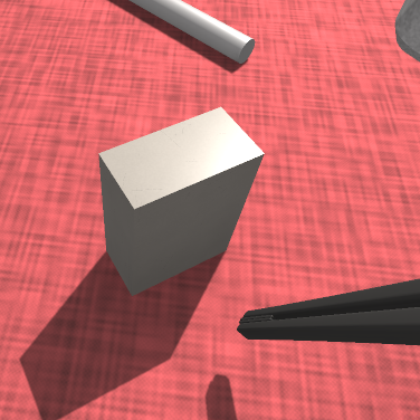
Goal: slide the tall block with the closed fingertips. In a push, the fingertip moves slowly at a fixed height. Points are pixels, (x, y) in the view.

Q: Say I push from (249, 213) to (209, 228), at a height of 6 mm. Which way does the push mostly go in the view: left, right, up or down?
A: left

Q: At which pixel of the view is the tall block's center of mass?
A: (172, 209)

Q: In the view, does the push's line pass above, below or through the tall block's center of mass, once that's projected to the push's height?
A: Through it

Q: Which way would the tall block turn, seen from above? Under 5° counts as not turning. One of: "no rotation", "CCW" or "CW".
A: no rotation
